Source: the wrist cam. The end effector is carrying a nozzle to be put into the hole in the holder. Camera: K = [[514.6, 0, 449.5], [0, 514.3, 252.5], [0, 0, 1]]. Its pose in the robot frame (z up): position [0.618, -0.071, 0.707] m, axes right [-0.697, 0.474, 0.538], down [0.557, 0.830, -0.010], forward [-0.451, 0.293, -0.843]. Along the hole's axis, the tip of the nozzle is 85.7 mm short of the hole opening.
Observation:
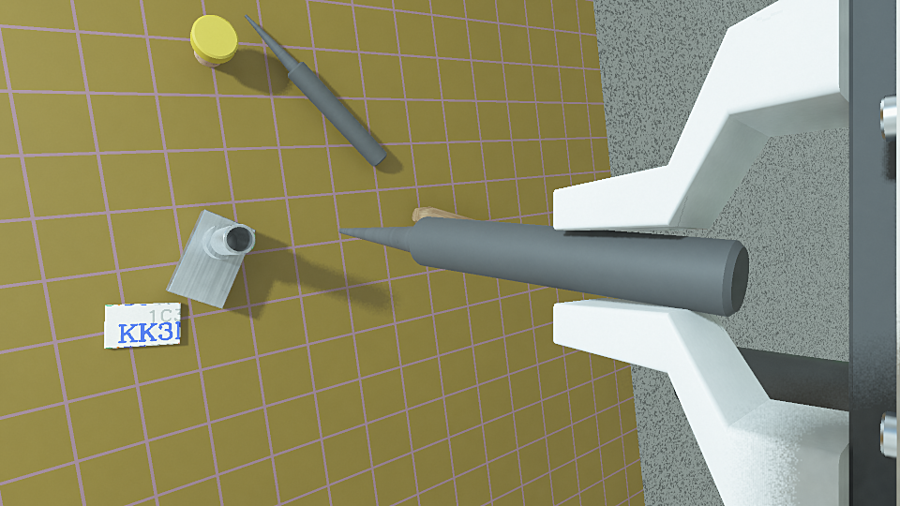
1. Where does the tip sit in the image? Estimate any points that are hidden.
(340, 230)
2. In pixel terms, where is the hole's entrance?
(239, 239)
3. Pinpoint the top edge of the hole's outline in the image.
(239, 226)
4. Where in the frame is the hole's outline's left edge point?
(226, 238)
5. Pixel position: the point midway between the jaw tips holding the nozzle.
(581, 265)
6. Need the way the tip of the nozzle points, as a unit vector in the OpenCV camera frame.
[-0.74, -0.10, 0.67]
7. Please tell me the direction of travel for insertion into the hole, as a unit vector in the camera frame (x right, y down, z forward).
[-0.54, 0.01, 0.84]
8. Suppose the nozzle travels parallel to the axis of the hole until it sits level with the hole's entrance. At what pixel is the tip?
(270, 239)
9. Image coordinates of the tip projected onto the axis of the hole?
(298, 229)
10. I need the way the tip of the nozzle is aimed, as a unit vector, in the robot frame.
[0.16, -0.24, -0.96]
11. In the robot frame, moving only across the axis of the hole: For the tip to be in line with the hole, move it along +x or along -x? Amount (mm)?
+x, 10 mm
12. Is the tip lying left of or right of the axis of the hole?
right
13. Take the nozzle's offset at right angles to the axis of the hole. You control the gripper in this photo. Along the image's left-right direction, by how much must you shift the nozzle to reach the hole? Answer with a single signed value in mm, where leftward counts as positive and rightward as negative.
+12 mm
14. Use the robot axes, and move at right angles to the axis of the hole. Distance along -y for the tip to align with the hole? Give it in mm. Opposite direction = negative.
+7
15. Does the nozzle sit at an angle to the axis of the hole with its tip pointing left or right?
left
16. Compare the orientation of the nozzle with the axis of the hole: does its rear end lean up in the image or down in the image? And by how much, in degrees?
down, 6°
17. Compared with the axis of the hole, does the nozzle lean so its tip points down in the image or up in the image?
up
